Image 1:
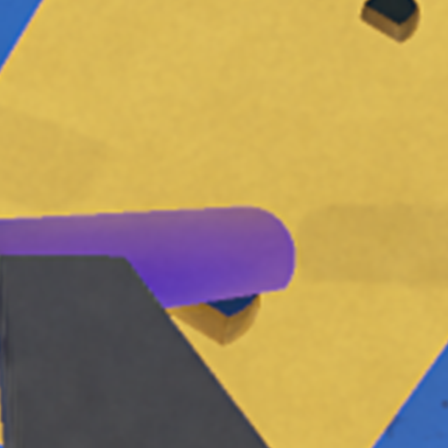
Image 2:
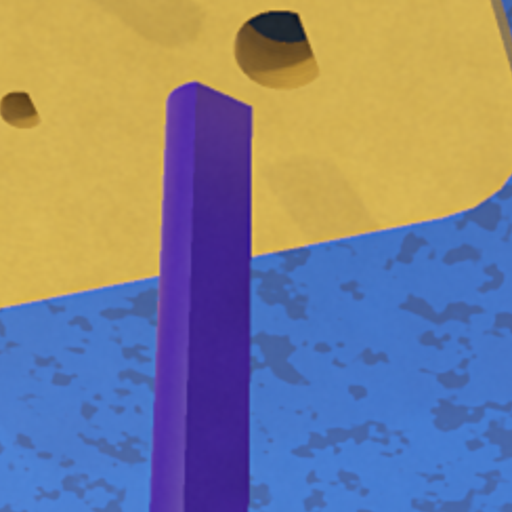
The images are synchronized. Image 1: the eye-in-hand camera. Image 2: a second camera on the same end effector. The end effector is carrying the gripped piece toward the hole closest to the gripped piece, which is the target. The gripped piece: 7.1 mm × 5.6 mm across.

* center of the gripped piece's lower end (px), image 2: (209, 104)

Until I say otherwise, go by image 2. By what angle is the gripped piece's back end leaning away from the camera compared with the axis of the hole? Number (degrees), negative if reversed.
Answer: +20

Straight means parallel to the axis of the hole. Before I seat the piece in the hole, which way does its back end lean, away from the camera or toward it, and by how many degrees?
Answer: Away from the camera, by 20 degrees.
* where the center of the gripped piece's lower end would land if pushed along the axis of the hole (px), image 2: (216, 62)
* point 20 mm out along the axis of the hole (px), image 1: (184, 384)
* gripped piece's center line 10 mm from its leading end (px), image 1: (196, 262)
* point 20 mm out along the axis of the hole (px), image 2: (262, 200)
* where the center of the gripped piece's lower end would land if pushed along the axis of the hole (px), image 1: (250, 234)
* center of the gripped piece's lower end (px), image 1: (246, 257)

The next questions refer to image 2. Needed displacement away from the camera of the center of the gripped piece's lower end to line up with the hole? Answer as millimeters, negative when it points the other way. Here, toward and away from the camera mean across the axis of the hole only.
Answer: -2.2

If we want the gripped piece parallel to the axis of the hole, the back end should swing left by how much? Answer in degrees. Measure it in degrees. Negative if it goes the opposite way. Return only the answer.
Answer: +7

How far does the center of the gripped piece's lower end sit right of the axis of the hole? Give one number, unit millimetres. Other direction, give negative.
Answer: -5.3
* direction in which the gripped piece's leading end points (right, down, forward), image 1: [0.47, -0.07, 0.88]
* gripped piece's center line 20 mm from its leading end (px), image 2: (203, 324)
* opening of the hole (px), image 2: (281, 50)

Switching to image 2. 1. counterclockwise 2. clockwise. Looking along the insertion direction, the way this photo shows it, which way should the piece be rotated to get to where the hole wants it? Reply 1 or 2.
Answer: 2

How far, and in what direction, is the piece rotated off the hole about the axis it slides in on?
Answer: 32 degrees counterclockwise
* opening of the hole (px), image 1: (204, 295)

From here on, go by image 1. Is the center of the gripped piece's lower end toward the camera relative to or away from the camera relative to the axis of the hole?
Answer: toward

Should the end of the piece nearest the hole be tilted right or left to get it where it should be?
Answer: left

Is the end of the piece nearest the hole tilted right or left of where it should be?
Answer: right
